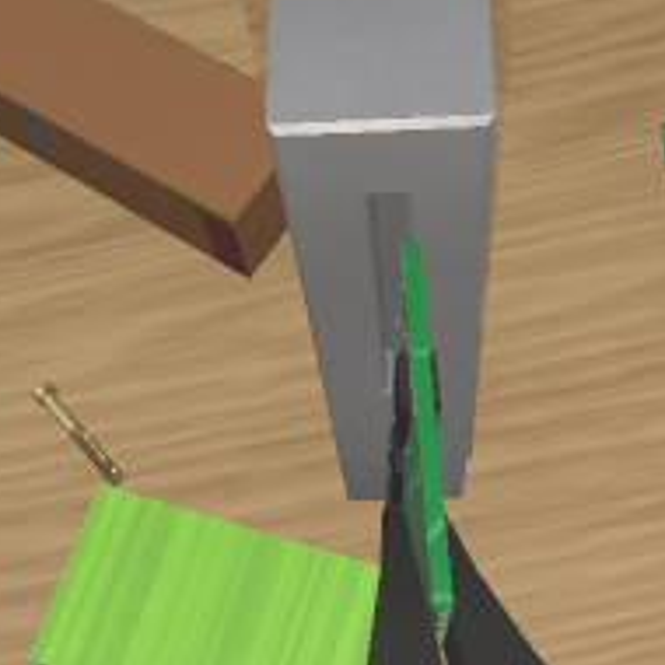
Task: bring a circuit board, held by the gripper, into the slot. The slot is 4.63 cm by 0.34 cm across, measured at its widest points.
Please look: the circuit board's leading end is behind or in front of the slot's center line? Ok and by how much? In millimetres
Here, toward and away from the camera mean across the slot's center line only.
0.0 mm
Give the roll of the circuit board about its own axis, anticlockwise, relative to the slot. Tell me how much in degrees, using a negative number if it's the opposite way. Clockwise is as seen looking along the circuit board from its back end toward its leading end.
-4
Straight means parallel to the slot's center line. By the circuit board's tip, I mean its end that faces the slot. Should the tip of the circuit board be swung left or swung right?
It should be swung right.
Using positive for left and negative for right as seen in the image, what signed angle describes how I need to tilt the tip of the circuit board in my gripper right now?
-3°
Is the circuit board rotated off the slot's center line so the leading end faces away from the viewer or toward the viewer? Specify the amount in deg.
away, 6 degrees
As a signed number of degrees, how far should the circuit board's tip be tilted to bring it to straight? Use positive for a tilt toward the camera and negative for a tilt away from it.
+6°
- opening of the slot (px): [394, 310]
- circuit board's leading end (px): [400, 360]
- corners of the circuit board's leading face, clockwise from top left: [401, 241], [418, 240], [399, 448], [387, 449]
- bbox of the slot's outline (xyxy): [368, 195, 412, 391]
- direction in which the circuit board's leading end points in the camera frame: [-0.05, -0.89, 0.45]
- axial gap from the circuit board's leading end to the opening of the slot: 6.3 mm
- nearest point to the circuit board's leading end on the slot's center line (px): [395, 361]
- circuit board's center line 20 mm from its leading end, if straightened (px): [404, 536]
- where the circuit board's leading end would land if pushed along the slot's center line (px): [399, 309]
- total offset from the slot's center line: 0.6 mm
